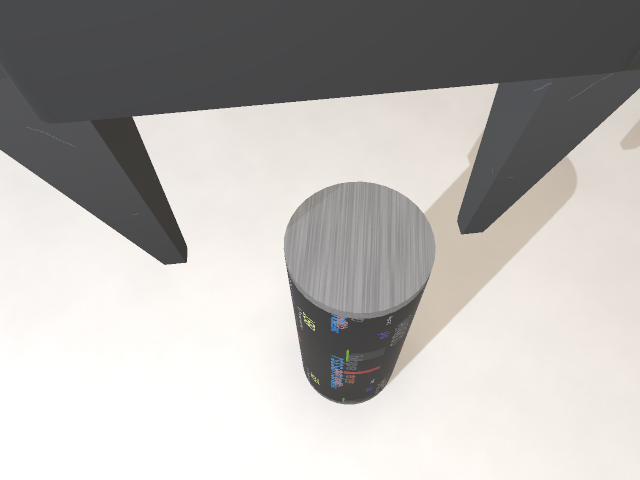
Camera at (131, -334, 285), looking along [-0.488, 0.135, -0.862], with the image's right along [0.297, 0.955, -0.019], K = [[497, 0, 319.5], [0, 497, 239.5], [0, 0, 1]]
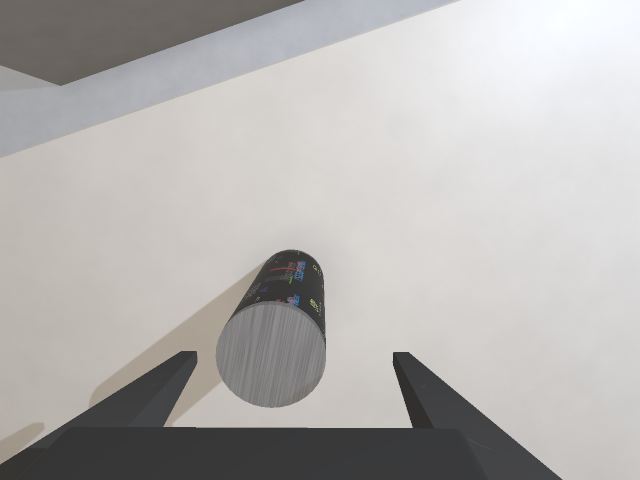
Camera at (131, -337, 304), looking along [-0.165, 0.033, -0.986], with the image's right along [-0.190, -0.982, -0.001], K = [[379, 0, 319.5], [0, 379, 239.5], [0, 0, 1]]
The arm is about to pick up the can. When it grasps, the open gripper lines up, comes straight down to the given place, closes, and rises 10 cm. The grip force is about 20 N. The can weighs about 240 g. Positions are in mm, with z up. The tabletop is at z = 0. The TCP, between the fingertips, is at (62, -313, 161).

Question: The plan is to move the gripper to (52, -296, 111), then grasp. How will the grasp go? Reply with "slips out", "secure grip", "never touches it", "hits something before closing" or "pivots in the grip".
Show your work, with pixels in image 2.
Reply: Open fingertips: (200, 335) and (346, 336)
Their height above the table: 111 mm
Way in: clear.
The fingers overlap it by 23 mm from their tips.
Width at the pads: 52 mm
Once gripped, the pads press on it head-on.
Weight: about 240 g
Center of mass: (284, 308), 1 mm horizontally from the middle of where it's gripped
The pads can hold that.
Answer: secure grip
